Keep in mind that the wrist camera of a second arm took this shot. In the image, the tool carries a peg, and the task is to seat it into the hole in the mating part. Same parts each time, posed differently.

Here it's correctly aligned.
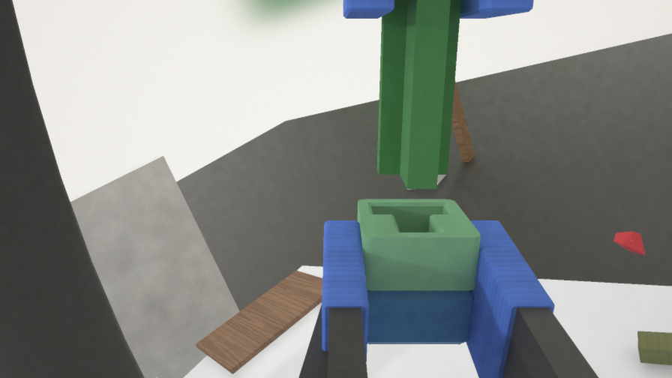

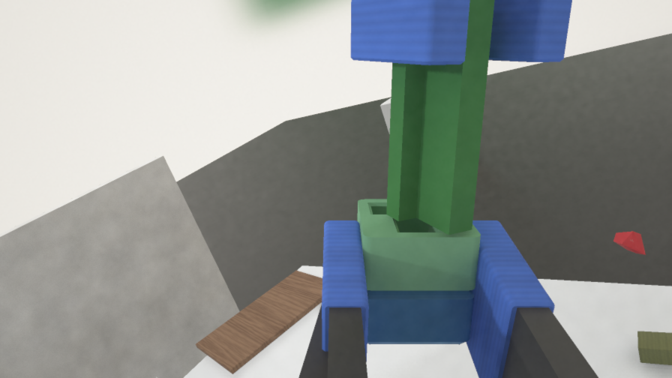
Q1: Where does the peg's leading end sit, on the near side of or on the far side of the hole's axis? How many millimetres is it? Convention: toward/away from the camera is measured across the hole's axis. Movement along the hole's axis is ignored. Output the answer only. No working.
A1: near side, 2 mm

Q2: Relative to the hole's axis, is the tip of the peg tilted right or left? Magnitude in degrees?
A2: 0°

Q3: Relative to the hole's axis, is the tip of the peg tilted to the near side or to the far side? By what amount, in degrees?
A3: 0°

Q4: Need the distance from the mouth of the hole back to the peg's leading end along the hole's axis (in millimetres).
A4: 0 mm

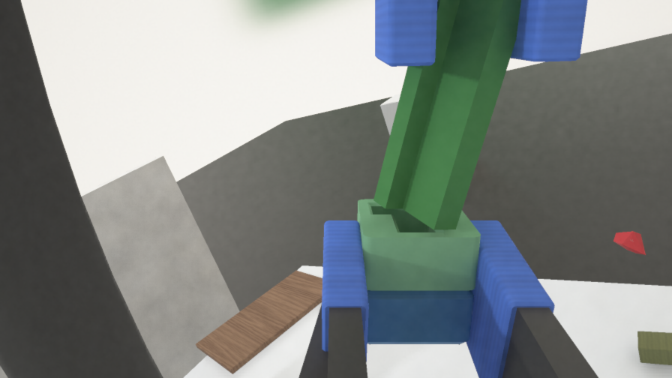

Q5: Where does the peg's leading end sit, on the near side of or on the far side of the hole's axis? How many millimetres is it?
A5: near side, 2 mm

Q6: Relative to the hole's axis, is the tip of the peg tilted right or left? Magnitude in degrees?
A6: left, 12°

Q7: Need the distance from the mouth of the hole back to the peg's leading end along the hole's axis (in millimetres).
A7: 1 mm

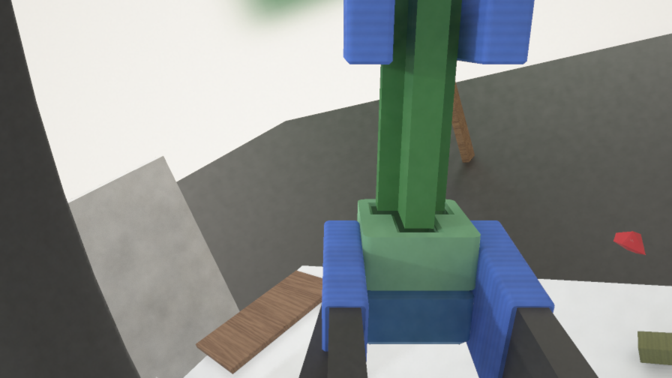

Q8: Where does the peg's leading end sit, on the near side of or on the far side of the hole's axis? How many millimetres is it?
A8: 0 mm

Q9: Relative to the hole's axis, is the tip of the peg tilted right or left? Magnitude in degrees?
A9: 0°

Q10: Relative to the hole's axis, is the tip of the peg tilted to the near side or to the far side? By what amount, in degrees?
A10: 0°

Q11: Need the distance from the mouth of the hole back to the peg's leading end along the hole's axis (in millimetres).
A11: 0 mm

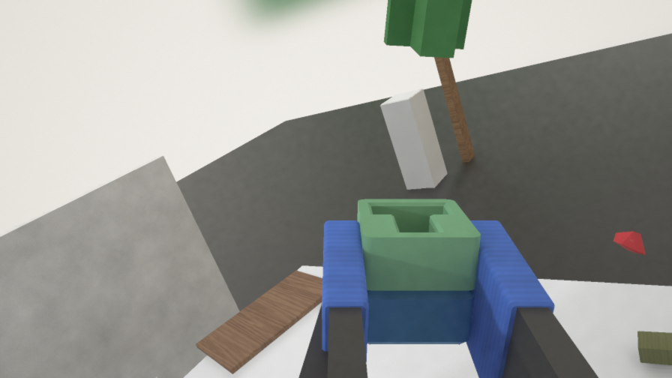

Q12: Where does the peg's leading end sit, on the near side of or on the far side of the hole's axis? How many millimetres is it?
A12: near side, 4 mm

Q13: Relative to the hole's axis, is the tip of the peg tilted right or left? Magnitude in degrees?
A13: left, 5°

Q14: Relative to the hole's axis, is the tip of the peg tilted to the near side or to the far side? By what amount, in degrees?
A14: far side, 8°

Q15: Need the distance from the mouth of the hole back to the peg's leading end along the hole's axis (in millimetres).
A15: 32 mm

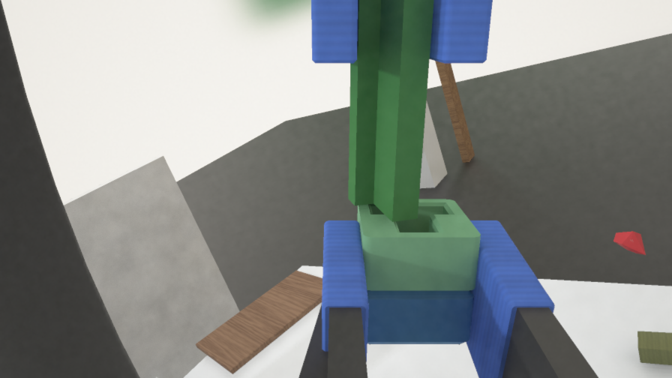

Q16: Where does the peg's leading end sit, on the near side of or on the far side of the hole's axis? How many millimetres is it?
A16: far side, 3 mm

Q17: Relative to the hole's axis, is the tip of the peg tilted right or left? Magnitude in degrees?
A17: left, 1°

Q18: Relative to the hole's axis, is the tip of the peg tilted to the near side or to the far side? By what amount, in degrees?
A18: far side, 3°

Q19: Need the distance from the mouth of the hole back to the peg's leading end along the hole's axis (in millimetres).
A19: 1 mm
